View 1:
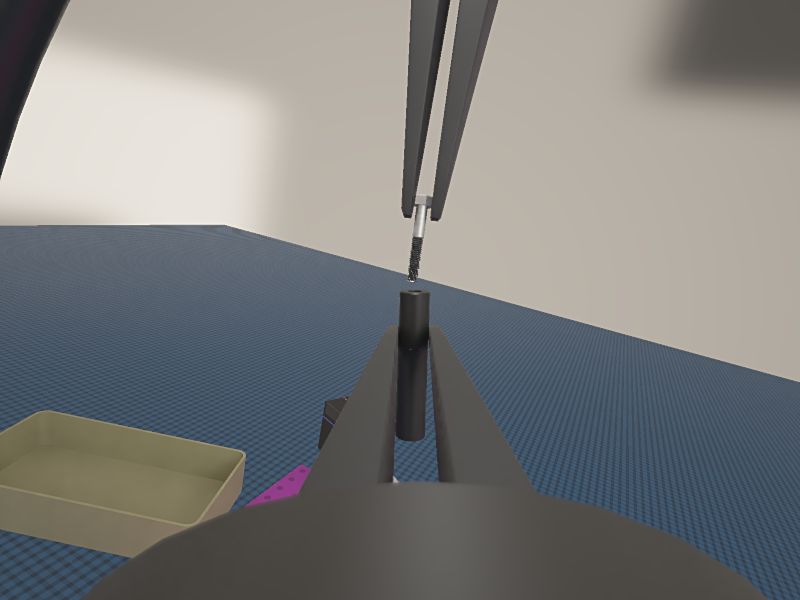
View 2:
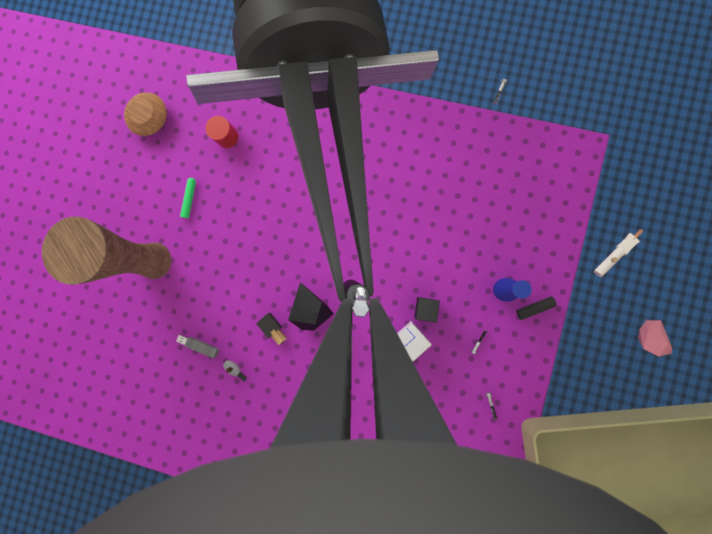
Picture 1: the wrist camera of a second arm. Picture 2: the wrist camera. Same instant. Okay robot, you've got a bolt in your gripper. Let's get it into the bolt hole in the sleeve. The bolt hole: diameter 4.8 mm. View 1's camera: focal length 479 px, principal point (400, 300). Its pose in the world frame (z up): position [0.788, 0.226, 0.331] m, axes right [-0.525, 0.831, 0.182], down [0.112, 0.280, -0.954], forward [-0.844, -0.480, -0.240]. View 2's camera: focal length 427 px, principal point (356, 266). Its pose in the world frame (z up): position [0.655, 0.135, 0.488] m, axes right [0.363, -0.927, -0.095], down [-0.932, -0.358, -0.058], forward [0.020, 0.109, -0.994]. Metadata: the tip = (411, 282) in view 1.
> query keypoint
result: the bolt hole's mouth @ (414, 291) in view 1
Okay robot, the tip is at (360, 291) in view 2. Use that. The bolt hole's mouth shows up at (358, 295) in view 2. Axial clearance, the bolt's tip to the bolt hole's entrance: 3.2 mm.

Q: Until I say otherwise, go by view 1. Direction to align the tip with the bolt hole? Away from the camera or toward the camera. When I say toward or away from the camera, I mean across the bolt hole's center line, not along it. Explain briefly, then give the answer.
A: Tip at (411, 282), bolt hole at (414, 291)
Gap along the axis ≈ 3.2 mm
Pushed straight in, it lands at (411, 291)
Its miss has a component of 0.7 px toward the camera
Scale that way ≈ 0.39 px/mm
Offset = 0.7 / 0.39 = 1.8 mm
Answer: away
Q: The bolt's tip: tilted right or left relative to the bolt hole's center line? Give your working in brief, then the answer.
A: Tip at (411, 282)
20 mm back along its center line: (419, 223)
If it were straight, that would be at (413, 221)
The difference has a component of 6.2 px right
At about 3.02 px/mm, that's 6.2 / 3.02 = 2.1 mm
Its back end leans asin(2.1 / 20) = 6° that way, so its tip points left
Answer: left
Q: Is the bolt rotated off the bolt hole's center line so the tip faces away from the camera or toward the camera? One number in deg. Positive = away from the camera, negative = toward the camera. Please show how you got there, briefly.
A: If it were straight, the bolt would be seen about 84° from end-on
It's seen about 92° from end-on
Its back end leans 92 - 84 = 8° away from the camera, so its tip points toward the camera
Answer: -8
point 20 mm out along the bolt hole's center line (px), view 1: (416, 231)
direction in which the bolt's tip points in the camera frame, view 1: [-0.13, 0.99, 0.00]
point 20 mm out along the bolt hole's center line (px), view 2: (361, 299)
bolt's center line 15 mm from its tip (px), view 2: (360, 299)
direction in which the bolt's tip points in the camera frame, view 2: [0.01, -0.17, 0.99]
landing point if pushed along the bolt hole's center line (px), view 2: (359, 291)
